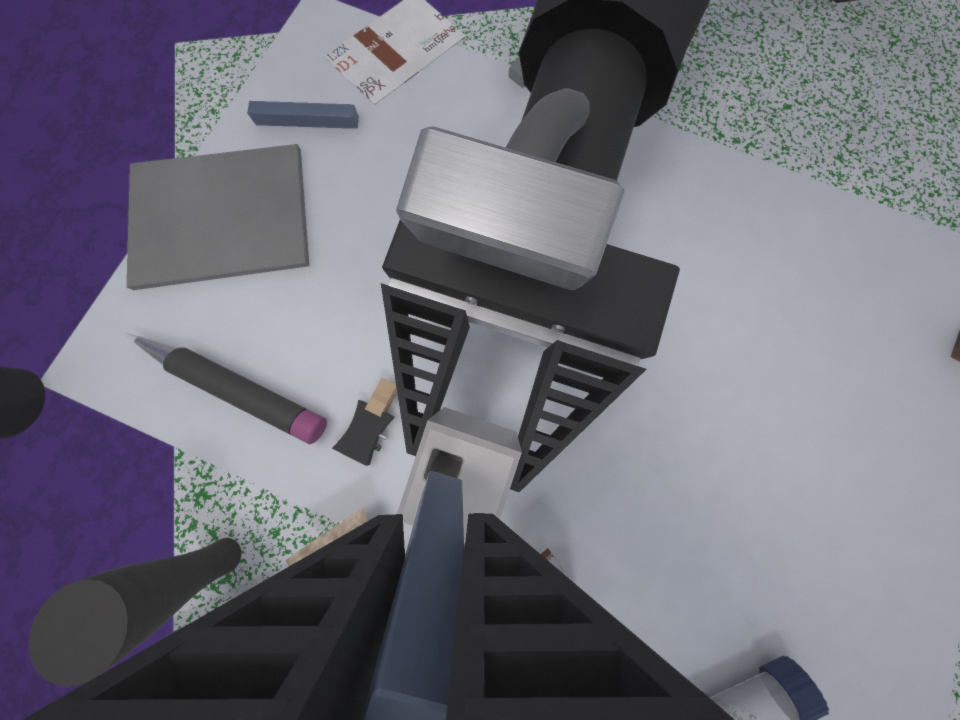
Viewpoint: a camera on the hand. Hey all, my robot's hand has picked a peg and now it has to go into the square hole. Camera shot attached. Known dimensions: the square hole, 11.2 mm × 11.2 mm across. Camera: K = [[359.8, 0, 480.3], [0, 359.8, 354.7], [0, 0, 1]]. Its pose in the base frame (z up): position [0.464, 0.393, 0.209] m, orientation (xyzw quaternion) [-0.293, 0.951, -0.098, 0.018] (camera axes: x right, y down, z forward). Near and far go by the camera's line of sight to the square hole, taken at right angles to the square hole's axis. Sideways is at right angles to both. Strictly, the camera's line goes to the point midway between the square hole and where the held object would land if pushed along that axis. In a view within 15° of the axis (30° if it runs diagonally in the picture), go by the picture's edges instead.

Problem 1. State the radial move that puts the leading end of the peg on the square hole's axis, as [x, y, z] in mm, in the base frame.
[2.3, 0.9, -0.1]
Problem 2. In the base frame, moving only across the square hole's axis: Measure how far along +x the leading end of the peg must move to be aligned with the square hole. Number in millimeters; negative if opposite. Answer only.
2
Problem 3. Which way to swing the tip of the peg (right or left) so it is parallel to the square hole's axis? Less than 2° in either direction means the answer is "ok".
Right
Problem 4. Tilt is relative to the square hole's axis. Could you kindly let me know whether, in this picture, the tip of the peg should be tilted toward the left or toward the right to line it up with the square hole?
The tip should be tilted toward the right.
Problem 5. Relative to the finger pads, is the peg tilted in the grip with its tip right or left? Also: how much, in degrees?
Left, 4°
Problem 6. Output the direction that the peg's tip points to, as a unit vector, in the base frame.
[0.14, -0.14, -0.98]
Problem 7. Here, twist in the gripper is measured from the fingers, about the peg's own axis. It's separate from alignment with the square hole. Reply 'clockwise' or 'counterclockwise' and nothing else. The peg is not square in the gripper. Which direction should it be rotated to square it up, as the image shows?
counterclockwise
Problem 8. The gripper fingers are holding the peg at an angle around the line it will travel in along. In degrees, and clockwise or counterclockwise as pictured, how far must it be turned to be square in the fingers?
19 degrees, counterclockwise
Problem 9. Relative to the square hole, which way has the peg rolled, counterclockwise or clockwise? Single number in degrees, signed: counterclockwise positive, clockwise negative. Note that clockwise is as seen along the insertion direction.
0
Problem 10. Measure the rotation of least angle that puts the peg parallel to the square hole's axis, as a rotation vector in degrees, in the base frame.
[-3, 6, -1]
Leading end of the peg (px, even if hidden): (441, 491)
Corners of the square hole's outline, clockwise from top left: (432, 447), (463, 458), (453, 490), (422, 479)
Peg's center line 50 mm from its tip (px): (424, 619)
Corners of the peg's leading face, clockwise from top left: (430, 471), (461, 480), (451, 511), (420, 502)
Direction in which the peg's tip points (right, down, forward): [-0.06, 0.00, 1.00]
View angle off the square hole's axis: 19°
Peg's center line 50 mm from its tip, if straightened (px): (385, 614)
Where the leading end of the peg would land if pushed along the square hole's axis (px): (450, 470)
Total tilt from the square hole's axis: 7°
